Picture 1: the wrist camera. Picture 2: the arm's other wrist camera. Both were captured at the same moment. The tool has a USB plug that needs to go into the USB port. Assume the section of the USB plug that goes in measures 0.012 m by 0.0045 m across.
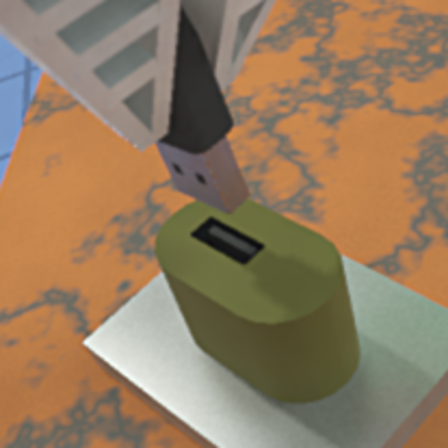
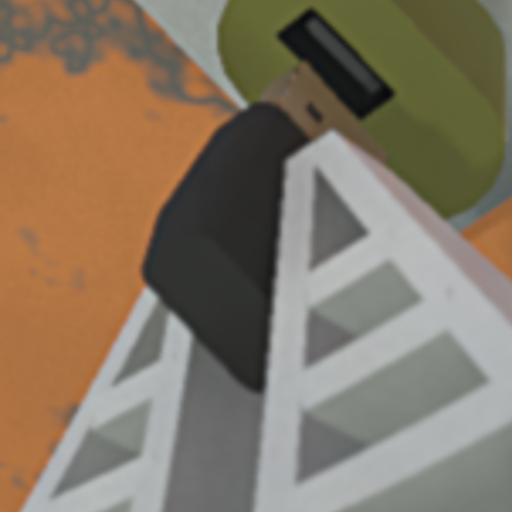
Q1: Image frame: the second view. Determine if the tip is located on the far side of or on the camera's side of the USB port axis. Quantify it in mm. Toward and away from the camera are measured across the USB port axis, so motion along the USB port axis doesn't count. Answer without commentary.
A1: 0.5 mm to the far side
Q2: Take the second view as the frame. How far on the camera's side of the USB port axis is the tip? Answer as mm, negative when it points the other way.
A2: -0.5
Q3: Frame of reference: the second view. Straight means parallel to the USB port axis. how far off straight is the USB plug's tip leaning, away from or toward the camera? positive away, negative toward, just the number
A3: +2°
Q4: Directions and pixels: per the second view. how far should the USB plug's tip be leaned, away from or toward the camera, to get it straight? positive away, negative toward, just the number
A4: -2°
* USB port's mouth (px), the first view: (226, 240)
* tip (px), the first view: (213, 194)
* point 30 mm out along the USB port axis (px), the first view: (170, 81)
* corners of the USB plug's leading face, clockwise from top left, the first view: (177, 191), (198, 173), (252, 196), (230, 216)
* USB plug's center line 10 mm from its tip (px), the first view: (189, 140)
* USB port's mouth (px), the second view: (336, 65)
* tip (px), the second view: (328, 121)
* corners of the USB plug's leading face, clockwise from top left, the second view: (266, 85), (304, 59), (390, 155), (352, 180)
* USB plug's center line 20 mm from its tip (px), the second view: (273, 230)
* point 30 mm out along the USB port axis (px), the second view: (286, 234)
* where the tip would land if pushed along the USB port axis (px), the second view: (342, 71)
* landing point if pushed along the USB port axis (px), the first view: (230, 242)
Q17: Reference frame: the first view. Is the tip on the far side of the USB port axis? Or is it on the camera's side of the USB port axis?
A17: camera's side
